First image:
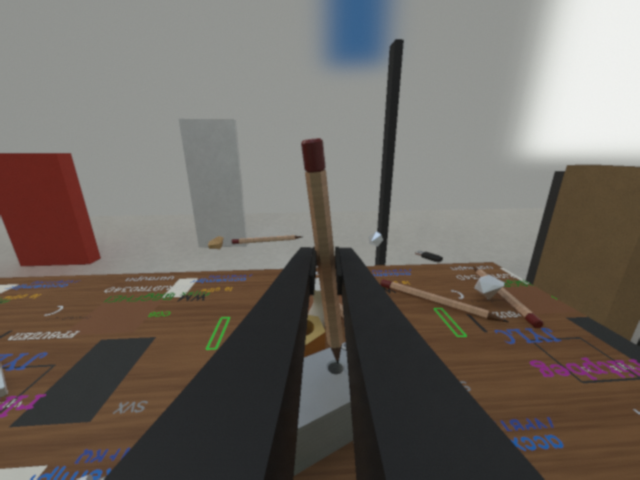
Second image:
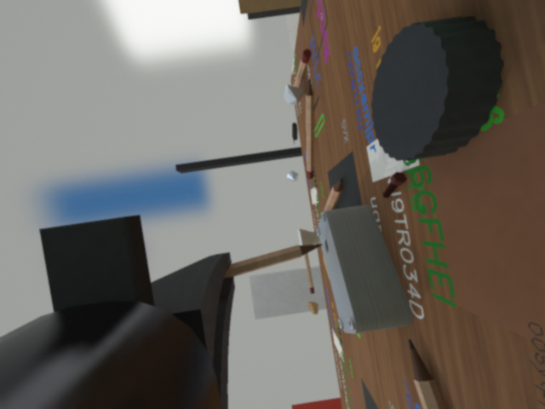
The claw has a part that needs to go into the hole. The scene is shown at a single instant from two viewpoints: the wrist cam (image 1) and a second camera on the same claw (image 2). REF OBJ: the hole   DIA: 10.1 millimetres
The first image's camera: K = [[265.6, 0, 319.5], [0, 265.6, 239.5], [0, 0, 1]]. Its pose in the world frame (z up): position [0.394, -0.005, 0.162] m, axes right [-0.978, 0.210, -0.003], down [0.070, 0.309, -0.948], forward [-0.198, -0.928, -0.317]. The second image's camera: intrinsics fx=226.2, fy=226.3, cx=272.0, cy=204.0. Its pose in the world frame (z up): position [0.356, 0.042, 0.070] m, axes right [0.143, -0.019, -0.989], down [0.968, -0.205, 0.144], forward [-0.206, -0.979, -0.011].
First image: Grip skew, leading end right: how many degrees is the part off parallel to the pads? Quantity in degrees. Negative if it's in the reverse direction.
6
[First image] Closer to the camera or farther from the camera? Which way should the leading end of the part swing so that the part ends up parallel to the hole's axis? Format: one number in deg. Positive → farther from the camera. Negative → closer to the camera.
-6
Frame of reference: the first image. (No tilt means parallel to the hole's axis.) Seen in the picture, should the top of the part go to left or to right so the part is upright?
right
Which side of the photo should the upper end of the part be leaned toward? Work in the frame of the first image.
The right.
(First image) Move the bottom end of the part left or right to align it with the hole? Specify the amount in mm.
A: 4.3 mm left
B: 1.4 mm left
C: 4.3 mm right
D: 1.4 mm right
B
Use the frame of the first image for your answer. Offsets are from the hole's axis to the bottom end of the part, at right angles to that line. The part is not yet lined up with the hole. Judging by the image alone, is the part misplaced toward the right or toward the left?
Toward the right
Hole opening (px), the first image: (335, 366)
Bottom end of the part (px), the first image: (337, 363)
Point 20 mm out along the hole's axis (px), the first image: (336, 340)
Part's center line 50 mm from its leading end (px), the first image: (330, 298)
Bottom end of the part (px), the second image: (322, 244)
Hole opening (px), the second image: (326, 245)
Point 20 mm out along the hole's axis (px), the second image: (300, 249)
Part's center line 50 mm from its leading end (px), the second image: (258, 262)
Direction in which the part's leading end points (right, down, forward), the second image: [0.96, -0.25, 0.11]
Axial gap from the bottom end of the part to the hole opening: 2.8 mm
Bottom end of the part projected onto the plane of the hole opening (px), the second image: (325, 243)
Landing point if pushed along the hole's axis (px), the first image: (337, 367)
